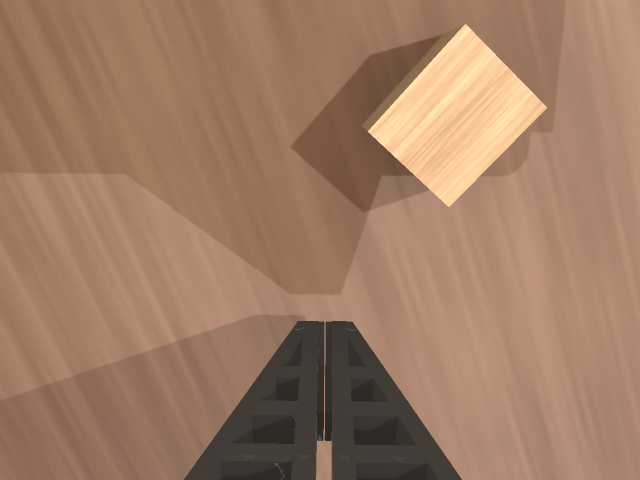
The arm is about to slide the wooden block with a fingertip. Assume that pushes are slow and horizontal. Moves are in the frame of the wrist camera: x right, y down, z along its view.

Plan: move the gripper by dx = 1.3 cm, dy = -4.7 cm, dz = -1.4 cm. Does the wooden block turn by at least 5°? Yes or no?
Yes

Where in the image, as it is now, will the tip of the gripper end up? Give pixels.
[389, 118]

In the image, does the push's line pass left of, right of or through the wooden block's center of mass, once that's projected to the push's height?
Left of it

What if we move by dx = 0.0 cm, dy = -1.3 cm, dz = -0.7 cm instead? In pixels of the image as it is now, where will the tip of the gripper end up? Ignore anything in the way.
[325, 280]
